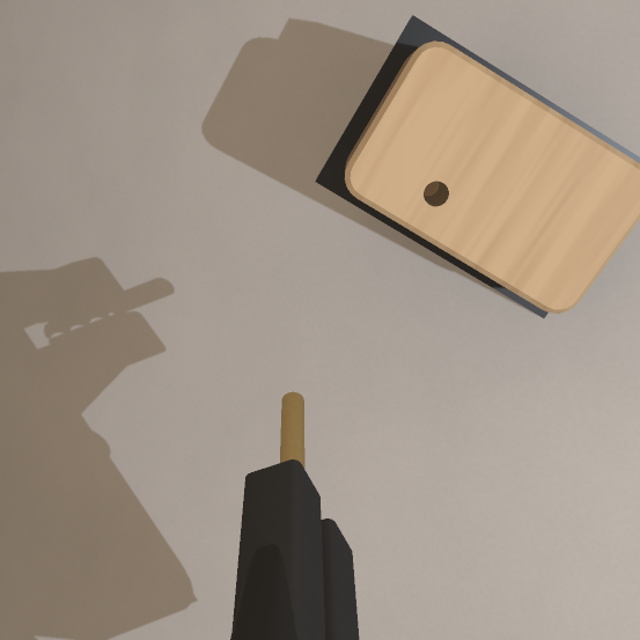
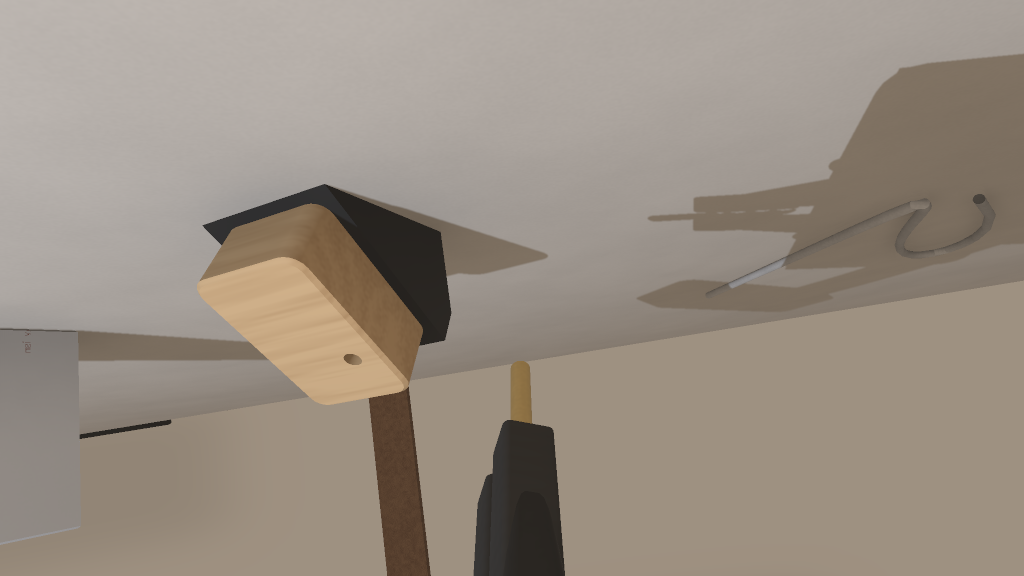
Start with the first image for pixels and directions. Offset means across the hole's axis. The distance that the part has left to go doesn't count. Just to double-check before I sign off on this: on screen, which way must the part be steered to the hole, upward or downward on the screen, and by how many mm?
Upward, 31.7 mm
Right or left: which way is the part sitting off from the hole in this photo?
left
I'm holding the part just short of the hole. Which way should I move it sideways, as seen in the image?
Right.
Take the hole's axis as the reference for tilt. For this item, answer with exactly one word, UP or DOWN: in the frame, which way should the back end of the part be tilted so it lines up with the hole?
UP
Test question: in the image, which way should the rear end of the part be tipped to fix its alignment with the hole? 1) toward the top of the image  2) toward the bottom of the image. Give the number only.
1
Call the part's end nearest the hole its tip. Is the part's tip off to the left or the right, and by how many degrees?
The left, 4°
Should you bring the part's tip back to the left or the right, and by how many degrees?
The right, 4°
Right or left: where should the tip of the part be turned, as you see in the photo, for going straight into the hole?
right
